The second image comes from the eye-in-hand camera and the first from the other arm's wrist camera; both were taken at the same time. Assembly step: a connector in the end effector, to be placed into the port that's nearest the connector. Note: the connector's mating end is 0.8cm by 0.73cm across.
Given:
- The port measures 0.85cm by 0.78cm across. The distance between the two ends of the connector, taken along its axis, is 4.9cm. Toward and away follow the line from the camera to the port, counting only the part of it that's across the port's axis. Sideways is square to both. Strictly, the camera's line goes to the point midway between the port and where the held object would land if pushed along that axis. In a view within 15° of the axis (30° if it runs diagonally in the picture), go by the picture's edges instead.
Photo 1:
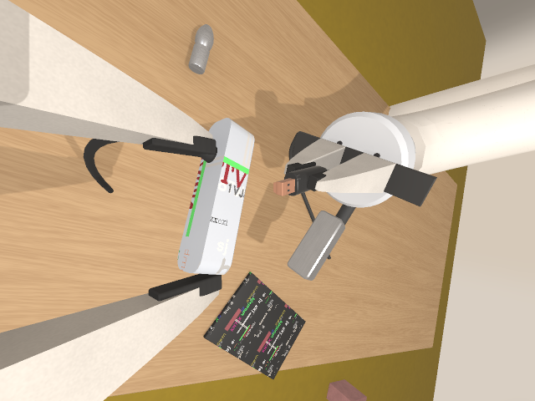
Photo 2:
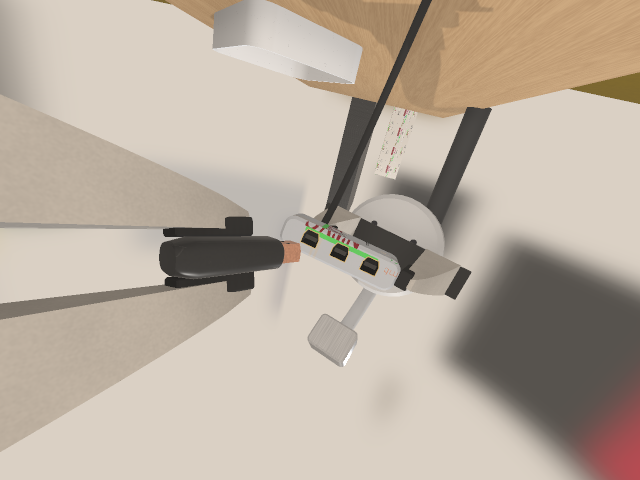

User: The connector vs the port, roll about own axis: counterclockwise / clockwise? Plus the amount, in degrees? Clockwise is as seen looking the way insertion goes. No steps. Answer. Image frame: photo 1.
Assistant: 15° counterclockwise

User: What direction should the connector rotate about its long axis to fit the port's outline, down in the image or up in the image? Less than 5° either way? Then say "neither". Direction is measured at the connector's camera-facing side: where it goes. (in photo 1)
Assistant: Up

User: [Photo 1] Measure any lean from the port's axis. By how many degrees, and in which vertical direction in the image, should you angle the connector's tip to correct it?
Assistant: 29° up

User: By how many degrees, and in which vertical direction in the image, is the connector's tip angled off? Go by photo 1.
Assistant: 29° down
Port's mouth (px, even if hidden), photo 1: (238, 168)
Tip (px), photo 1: (277, 188)
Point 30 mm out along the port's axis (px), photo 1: (276, 187)
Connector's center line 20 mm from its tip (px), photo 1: (298, 182)
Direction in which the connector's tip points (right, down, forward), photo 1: [-0.70, 0.24, -0.68]
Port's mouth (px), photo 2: (310, 238)
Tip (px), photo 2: (294, 250)
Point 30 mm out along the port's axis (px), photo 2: (295, 250)
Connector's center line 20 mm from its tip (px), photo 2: (254, 253)
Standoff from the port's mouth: 31 mm
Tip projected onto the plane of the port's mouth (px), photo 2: (310, 238)
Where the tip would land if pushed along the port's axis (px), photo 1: (238, 168)
